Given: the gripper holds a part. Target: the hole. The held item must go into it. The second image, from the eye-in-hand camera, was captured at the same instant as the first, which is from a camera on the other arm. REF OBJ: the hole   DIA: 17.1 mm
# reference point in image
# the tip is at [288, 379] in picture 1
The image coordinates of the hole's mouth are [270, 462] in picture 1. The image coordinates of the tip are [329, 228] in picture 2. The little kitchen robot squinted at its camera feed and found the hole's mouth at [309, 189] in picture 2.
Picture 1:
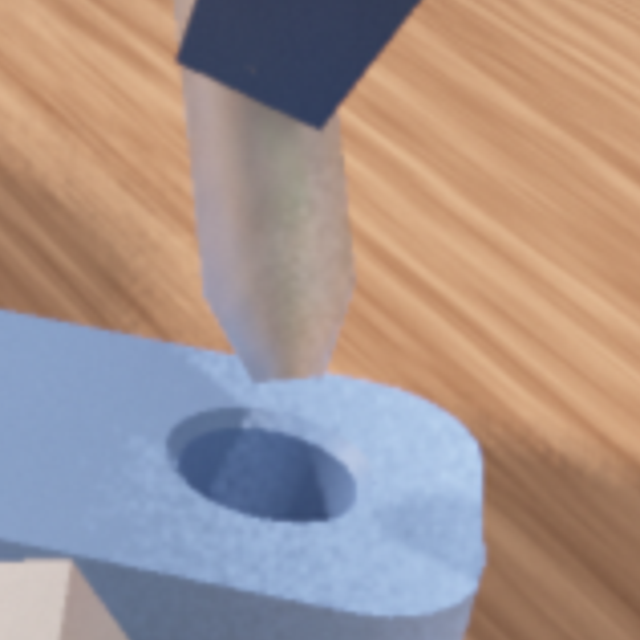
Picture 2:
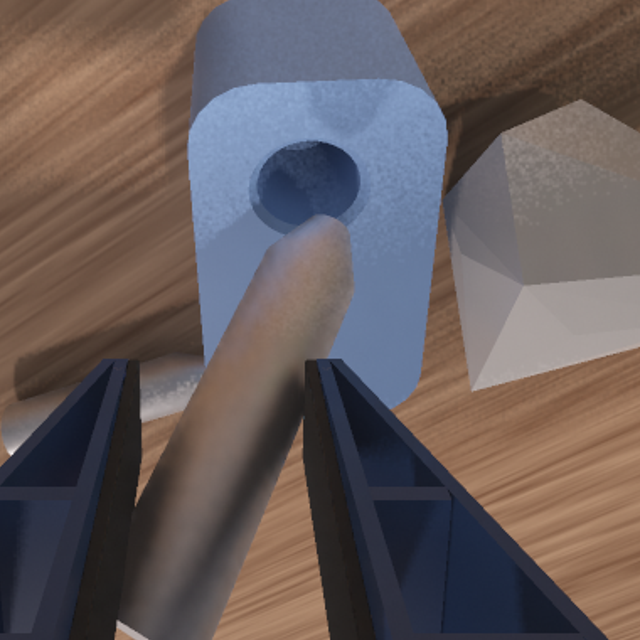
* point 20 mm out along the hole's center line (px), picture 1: [310, 275]
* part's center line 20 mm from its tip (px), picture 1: [266, 161]
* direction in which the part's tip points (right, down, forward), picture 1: [0.10, 0.99, -0.01]
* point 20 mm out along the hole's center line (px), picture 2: [324, 272]
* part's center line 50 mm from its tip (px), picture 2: [170, 573]
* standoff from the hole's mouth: 10.2 mm
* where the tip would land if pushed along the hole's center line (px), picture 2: [321, 189]
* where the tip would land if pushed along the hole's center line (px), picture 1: [268, 473]
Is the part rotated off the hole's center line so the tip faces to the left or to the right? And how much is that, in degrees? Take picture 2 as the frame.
right, 29.8°
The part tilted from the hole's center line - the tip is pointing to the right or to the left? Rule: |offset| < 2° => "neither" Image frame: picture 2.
right
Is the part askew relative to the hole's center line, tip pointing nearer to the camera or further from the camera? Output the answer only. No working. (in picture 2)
nearer
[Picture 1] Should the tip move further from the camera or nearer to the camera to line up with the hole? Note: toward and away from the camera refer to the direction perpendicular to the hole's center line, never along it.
further
